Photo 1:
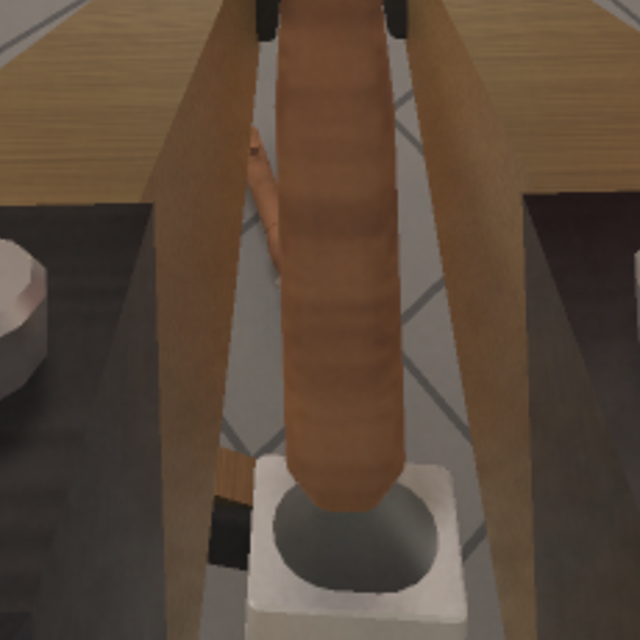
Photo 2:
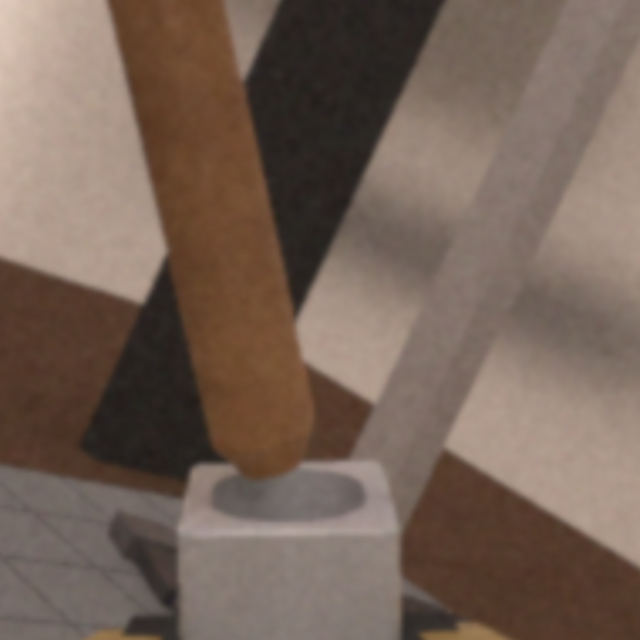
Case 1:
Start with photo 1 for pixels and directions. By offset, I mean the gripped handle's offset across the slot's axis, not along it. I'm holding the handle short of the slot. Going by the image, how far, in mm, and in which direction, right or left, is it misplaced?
1.3 mm, left
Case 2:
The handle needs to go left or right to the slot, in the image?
Right
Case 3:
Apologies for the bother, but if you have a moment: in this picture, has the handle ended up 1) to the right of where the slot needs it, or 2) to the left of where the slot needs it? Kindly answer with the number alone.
2
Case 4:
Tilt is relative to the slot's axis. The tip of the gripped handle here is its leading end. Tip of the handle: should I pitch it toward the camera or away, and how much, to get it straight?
Away, 11°
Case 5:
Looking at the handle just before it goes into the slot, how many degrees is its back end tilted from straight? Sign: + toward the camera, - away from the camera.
-11°
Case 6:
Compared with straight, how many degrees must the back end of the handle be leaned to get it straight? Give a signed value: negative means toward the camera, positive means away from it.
-11°
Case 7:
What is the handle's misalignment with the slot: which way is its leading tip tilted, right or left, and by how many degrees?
Right, 6 degrees
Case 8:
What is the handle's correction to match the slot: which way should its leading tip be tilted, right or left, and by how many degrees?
Left, 6 degrees
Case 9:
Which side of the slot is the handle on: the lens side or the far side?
the far side
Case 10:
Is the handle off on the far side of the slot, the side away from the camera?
Yes
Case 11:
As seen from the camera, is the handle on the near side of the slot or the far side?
far
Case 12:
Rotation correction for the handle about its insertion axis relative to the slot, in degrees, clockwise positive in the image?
-3
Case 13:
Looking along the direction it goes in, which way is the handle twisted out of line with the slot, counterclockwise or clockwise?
It's twisted 3° clockwise out of line.
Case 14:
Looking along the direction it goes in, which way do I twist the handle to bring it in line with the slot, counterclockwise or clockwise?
Twist it 3° counterclockwise.
